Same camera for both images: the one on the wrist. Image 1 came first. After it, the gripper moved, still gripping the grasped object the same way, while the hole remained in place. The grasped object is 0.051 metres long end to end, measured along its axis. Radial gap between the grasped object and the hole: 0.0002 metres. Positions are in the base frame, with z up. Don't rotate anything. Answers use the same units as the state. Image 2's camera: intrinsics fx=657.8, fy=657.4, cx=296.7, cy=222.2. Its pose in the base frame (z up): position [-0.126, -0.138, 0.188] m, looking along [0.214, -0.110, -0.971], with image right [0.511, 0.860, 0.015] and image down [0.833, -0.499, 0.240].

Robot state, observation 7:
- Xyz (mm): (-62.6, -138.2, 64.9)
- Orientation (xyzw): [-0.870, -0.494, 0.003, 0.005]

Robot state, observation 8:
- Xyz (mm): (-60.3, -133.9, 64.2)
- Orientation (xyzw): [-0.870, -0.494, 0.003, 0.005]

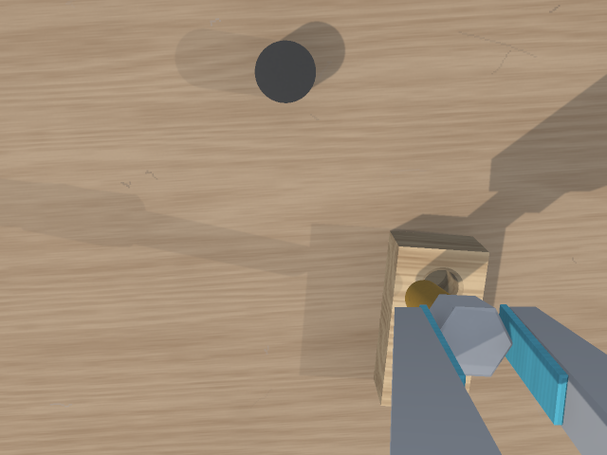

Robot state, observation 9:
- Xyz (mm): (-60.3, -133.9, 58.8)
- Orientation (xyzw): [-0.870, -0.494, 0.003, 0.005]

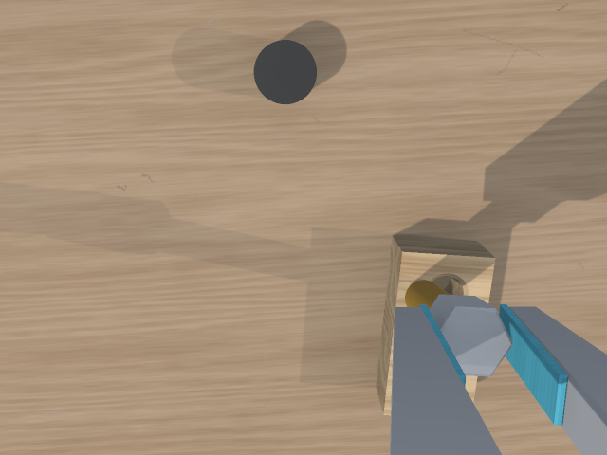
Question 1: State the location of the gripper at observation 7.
(-62.6, -138.2, 64.9)
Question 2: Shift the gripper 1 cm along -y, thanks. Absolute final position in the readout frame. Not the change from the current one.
(-60.3, -143.9, 58.8)
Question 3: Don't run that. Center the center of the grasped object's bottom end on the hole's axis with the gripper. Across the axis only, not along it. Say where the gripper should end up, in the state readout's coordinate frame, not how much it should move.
(-57.2, -128.1, 58.8)
